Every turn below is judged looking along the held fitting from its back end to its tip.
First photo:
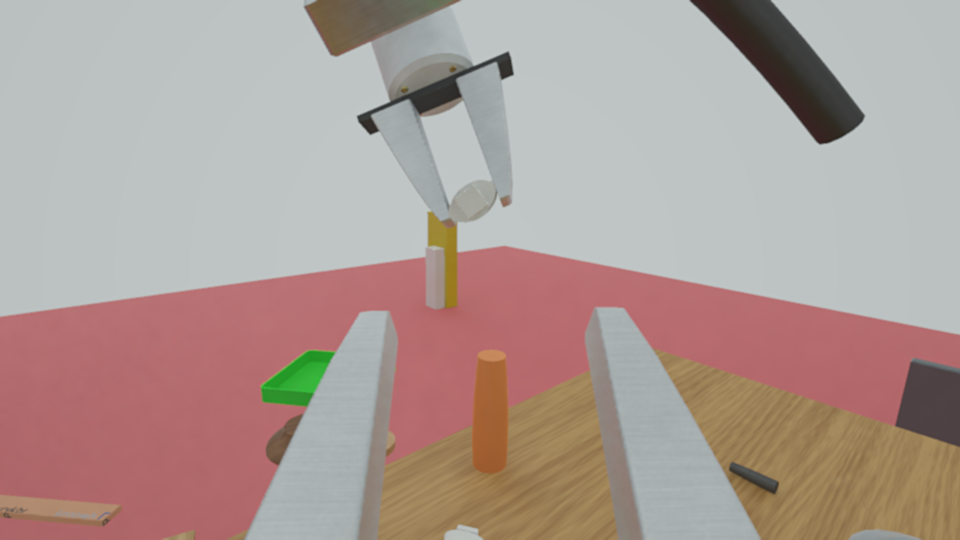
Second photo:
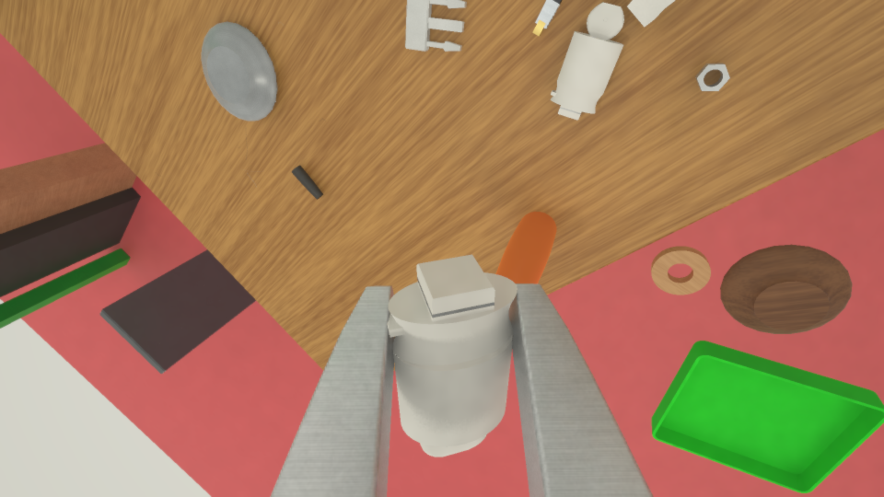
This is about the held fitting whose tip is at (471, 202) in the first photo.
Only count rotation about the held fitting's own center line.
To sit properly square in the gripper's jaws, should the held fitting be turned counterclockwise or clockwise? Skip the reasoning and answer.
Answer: counterclockwise
